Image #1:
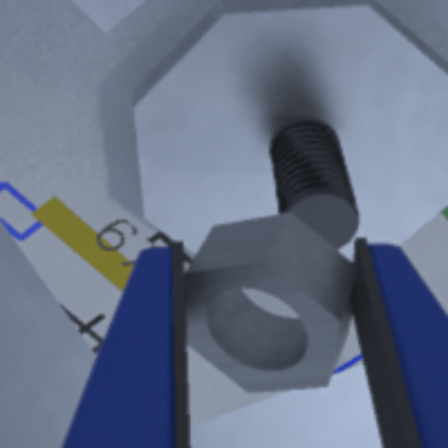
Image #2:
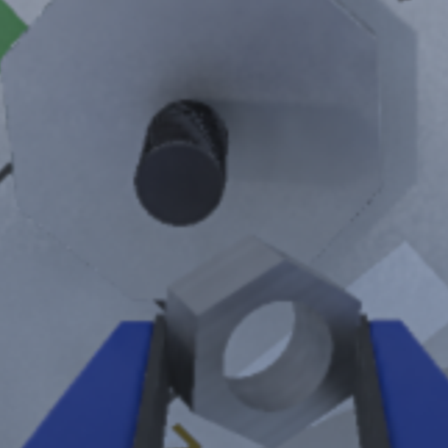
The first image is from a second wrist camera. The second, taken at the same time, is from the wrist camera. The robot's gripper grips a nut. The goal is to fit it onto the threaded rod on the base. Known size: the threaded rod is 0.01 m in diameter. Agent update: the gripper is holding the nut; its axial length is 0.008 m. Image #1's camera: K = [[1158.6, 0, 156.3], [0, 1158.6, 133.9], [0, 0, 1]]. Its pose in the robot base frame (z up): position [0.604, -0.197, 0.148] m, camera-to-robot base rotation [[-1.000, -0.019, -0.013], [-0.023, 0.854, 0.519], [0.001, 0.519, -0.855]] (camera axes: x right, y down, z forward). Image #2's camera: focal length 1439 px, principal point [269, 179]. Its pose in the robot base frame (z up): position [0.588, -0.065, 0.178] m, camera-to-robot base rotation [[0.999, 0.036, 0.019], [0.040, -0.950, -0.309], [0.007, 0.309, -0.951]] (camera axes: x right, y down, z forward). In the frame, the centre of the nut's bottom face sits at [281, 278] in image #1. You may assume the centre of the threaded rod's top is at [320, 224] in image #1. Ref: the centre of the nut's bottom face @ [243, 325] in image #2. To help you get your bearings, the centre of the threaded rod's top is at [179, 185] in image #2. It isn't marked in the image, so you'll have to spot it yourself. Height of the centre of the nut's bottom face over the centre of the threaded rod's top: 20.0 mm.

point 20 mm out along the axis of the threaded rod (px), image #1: [343, 331]
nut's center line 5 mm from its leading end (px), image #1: [267, 308]
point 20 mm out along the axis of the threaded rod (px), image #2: [168, 251]
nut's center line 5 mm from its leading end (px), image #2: [263, 343]
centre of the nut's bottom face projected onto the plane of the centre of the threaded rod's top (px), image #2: [245, 251]
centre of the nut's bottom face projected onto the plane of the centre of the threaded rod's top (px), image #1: [266, 174]

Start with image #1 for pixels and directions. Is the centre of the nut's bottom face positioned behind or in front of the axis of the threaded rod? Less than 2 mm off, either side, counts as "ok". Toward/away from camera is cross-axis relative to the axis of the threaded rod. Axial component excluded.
in front

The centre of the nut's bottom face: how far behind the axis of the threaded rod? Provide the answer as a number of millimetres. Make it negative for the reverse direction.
-8.8

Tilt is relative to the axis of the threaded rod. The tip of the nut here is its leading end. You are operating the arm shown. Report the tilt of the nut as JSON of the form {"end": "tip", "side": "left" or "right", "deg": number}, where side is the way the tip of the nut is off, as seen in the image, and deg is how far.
{"end": "tip", "side": "right", "deg": 23}
